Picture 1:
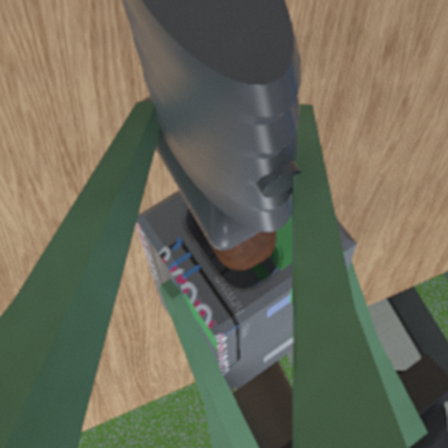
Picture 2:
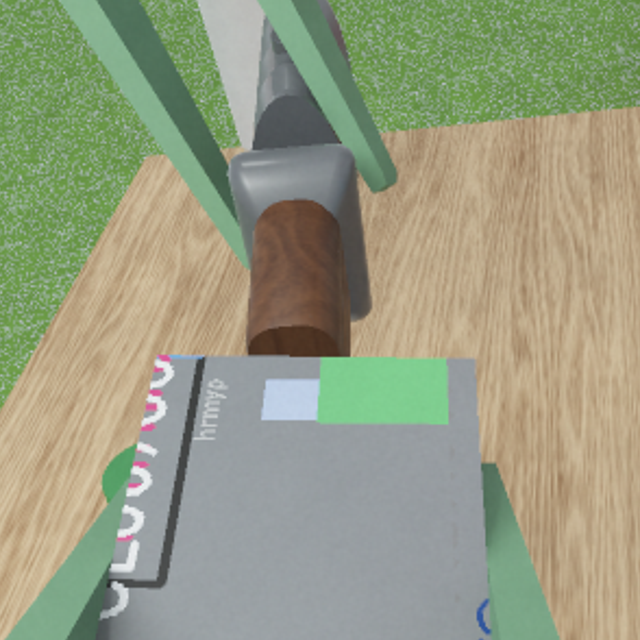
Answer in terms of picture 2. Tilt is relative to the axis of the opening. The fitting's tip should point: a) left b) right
a
